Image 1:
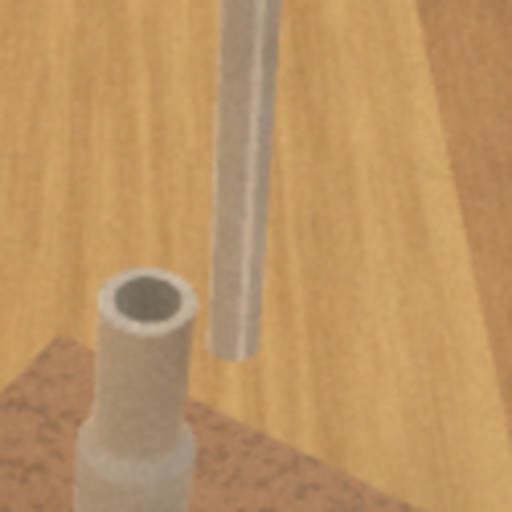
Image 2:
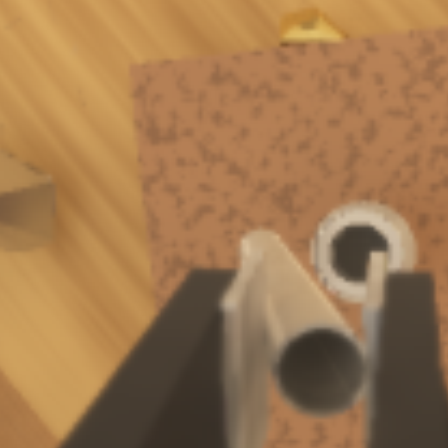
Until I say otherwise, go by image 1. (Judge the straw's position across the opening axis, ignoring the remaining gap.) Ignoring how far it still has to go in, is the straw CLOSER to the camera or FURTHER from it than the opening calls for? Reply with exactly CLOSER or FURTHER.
CLOSER
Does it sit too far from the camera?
No.
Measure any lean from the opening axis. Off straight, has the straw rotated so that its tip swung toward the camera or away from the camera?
Toward the camera
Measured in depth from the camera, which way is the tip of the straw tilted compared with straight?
Toward the camera
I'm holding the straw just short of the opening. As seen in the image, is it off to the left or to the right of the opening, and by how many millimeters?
To the right, 15.3 mm
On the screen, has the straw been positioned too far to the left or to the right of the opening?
It has been positioned too far to the right.
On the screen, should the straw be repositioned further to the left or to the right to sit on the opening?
It should be repositioned further to the left.
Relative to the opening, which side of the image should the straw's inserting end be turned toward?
Left
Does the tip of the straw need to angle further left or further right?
Further left
